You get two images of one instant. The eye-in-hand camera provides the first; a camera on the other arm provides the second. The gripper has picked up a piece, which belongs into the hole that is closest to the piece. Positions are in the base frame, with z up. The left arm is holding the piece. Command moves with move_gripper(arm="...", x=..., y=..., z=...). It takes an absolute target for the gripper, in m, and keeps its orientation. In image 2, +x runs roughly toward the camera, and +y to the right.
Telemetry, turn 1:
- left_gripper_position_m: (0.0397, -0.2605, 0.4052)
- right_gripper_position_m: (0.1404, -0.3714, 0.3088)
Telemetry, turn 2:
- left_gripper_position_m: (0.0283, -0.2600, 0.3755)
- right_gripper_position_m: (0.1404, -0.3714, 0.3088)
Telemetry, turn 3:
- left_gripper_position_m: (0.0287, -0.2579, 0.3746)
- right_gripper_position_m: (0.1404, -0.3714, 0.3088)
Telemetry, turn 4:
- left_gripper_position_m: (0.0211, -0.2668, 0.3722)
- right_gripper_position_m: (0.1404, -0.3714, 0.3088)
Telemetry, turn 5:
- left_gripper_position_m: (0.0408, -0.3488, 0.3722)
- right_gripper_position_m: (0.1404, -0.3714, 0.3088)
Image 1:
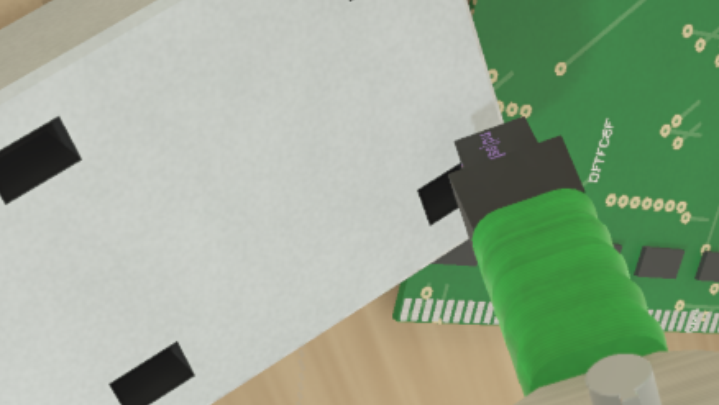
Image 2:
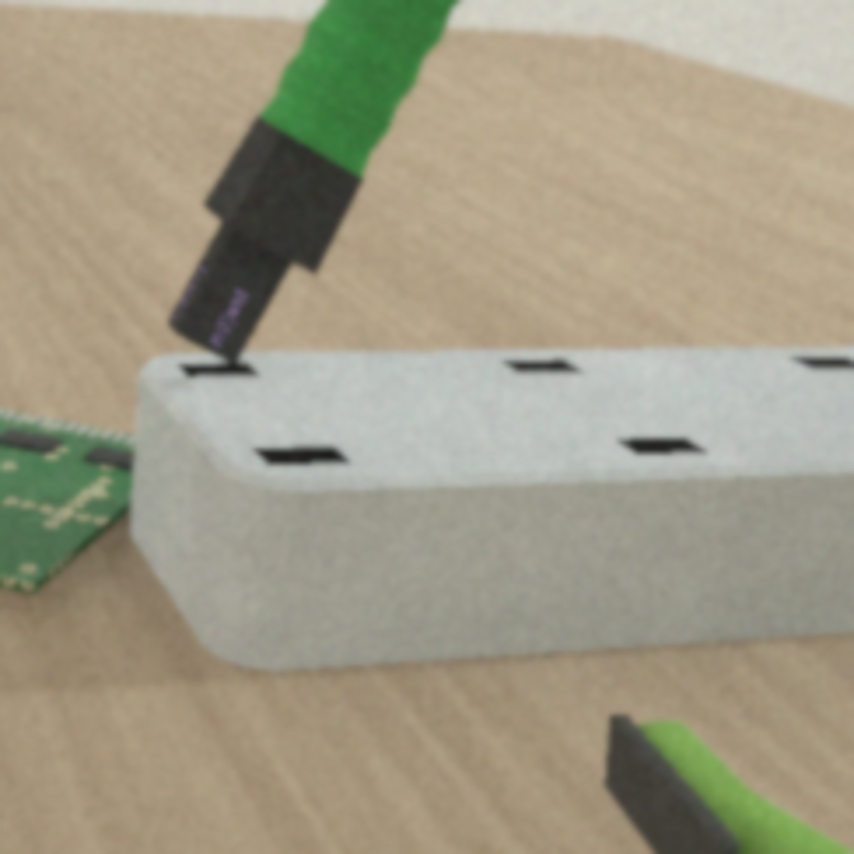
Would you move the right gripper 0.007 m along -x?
move_gripper(arm="right", x=0.1334, y=-0.3714, z=0.3088)

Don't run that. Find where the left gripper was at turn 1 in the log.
(0.0397, -0.2605, 0.4052)
